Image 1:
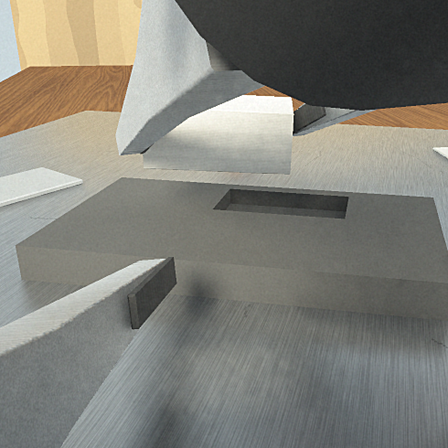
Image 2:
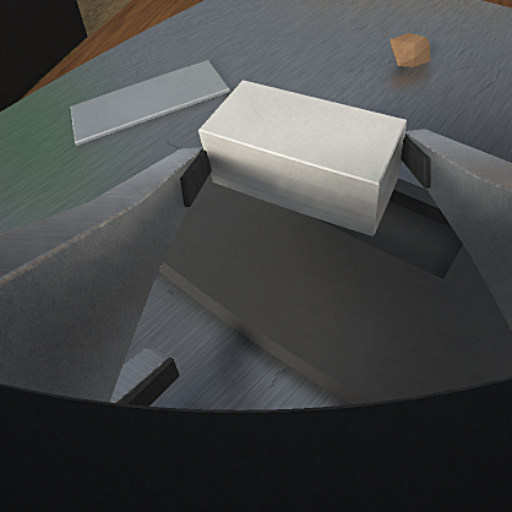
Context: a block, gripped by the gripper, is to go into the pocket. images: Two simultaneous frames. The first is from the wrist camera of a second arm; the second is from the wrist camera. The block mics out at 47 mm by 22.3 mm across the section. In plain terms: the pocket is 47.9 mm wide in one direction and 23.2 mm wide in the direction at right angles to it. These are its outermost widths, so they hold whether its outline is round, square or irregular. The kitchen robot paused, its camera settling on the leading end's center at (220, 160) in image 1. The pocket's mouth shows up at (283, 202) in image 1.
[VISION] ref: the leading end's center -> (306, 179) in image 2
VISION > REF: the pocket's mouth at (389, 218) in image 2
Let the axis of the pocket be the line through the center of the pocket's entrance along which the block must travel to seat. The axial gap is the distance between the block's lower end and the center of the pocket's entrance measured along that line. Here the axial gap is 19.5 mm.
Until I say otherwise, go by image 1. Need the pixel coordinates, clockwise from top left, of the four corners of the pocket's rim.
(230, 188), (349, 196), (344, 219), (212, 209)

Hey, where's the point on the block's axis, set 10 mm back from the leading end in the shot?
(220, 132)

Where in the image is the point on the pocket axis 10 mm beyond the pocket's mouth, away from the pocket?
(283, 177)

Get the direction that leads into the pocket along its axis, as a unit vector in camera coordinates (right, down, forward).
[-0.01, 0.94, 0.34]

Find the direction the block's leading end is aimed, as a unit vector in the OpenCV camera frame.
[-0.06, 0.92, 0.39]

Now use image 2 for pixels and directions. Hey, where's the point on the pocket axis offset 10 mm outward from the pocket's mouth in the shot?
(391, 196)

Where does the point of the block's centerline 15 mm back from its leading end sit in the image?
(302, 141)

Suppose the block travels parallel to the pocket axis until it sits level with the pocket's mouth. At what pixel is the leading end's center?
(310, 224)

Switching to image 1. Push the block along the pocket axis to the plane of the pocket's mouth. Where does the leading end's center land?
(222, 213)

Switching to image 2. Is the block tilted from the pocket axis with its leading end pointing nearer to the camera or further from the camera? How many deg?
4° further

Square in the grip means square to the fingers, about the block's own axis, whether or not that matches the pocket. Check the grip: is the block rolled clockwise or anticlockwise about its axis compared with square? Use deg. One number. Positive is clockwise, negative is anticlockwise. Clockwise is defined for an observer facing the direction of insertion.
28

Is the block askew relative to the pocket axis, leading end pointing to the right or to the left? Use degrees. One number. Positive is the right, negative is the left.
-1

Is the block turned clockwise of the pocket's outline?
No.

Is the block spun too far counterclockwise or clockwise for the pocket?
Counterclockwise

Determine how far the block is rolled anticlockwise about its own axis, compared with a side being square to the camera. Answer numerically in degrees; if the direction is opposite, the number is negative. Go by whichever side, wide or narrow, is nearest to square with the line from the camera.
-28
